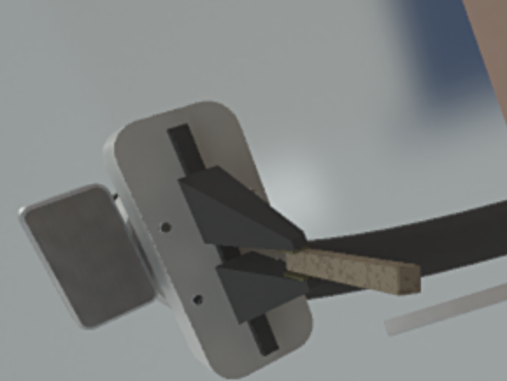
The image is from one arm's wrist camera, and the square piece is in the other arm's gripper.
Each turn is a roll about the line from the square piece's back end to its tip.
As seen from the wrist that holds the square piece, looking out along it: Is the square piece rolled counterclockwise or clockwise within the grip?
Counterclockwise
